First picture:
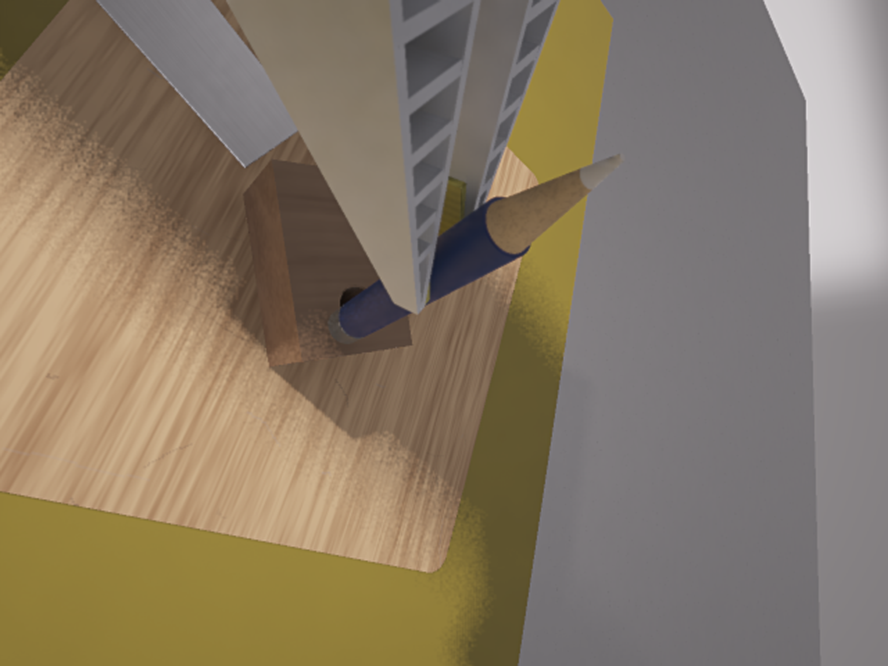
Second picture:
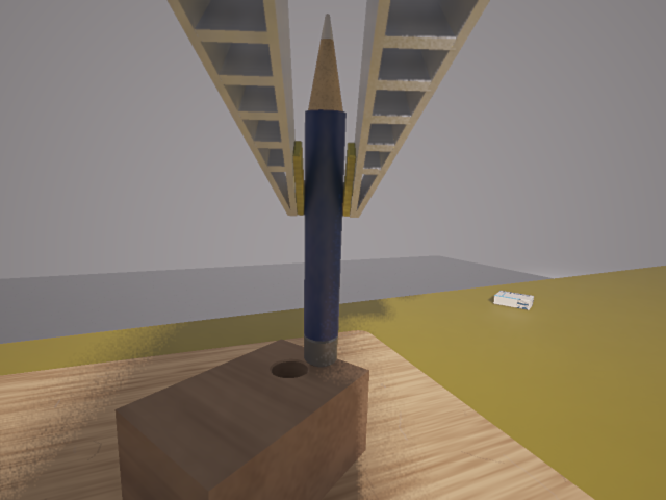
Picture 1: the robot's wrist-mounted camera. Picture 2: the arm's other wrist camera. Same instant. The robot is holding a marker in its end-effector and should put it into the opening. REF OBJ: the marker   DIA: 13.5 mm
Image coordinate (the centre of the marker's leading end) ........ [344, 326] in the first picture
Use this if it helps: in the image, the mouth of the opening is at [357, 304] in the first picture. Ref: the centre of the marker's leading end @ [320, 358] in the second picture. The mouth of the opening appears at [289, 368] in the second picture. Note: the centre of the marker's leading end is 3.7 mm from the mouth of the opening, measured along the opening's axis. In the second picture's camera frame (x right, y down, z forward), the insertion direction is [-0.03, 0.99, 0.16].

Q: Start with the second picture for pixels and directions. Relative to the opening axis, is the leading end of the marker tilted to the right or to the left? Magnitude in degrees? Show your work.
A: Leading end at [320, 358]
50 mm back along its center line: [323, 237]
If it were straight, that would be at [323, 234]
The difference has a component of 1.4 px to the left
At about 2.7 px/mm, that's 1.4 / 2.7 = 0.5 mm
Its tail end leans asin(0.5 / 50) = 1° that way, so its leading end points to the right
Answer: 1 deg right

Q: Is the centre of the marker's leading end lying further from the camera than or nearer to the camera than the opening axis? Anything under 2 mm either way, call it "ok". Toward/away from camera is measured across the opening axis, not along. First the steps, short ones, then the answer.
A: The second picture: leading end at [320, 358], opening at [289, 368]
The first picture: leading end at [344, 326], opening at [357, 304]
Let g be the gap along the axis, d the offset away from the second picture's camera, and s the offset to the right in the second picture
s ≈ 12.3 mm
In the second picture it looks 3.3 mm out along the axis: 0.89 g + 0.45 d - 0.02 s = 3.3
In the first picture it looks 6.2 mm across the axis (down is positive): 0.89 d + 0.46 s = 6.2
Solving: g = 3.7 mm, d = 0.6 mm
Answer: ok

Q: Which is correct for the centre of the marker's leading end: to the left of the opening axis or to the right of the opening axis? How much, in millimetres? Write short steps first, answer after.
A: Leading end at [320, 358], opening at [289, 368]
Gap along the axis ≈ 3.7 mm
Pushed straight in, it lands at [320, 367]
Its miss has a component of 30.5 px to the right
Scale that way ≈ 2.49 px/mm
Offset = 30.5 / 2.49 = 12.2 mm
Answer: 12.2 mm right

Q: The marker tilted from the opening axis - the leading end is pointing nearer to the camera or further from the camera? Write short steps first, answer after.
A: If it were straight, the marker would be seen about 64° from end-on
It's seen about 56° from end-on
Its tail end leans 64 - 56 = 8° nearer to the camera, so its leading end points further from the camera
Answer: further

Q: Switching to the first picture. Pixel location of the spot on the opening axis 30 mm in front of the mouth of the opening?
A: [400, 290]

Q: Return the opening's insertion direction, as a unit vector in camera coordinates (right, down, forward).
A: [-0.63, 0.09, 0.77]

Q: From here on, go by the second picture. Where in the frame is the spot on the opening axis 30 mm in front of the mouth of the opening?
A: [290, 295]

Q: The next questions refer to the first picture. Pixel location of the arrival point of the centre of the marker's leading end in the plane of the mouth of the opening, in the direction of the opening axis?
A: [340, 327]
